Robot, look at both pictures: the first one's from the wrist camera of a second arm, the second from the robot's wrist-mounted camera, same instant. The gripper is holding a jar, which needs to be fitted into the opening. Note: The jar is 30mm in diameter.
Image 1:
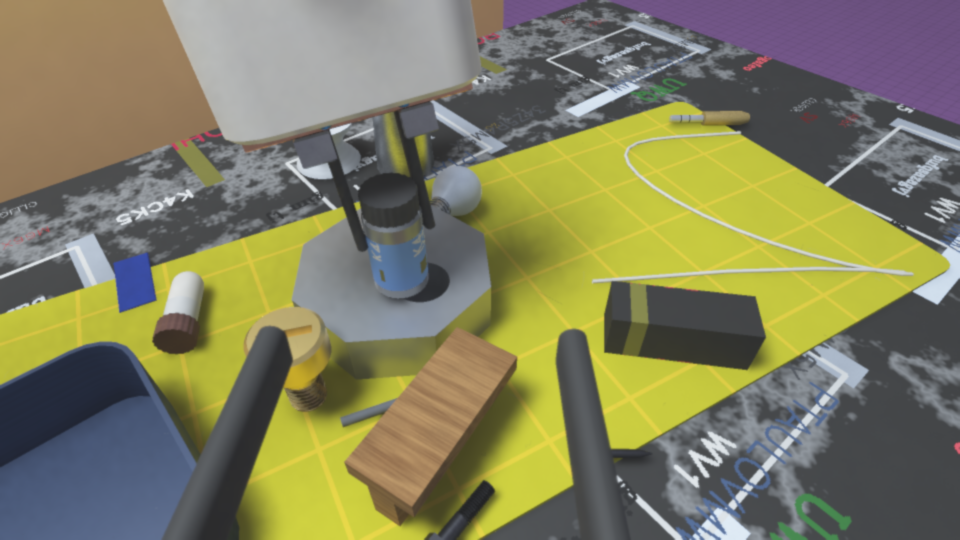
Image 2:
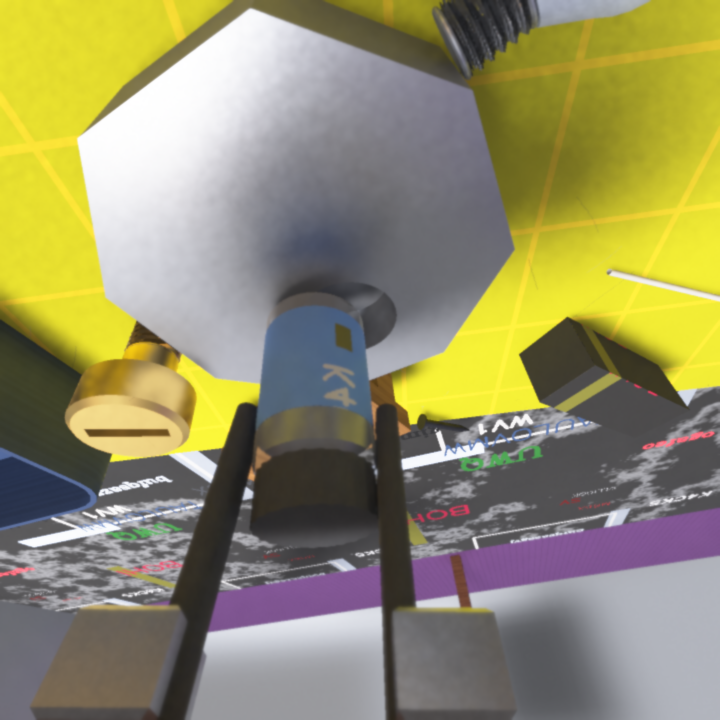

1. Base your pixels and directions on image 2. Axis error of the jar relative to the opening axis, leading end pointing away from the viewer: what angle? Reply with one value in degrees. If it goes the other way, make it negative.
-0.4
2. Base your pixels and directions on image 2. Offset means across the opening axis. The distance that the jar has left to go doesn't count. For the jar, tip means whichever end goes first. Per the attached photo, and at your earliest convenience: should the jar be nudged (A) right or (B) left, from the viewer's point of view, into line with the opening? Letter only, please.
A
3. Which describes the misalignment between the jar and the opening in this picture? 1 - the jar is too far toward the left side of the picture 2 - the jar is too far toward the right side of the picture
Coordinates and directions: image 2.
1
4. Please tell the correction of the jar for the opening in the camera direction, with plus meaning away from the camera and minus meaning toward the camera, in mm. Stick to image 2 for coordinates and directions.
+2 mm
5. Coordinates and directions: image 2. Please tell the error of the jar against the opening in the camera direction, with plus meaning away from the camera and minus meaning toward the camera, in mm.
-2 mm
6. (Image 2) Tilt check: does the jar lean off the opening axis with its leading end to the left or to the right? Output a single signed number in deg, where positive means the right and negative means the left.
+0.4
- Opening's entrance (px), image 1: [421, 281]
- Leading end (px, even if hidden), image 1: [402, 280]
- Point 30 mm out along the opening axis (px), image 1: [417, 242]
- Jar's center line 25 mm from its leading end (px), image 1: [396, 248]
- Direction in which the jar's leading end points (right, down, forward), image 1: [0.01, 0.70, 0.71]
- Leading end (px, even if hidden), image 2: [315, 324]
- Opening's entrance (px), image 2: [348, 320]
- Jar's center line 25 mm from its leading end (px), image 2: [315, 388]
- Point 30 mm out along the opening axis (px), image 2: [355, 395]
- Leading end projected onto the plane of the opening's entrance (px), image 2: [315, 317]
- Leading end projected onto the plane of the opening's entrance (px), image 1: [402, 284]
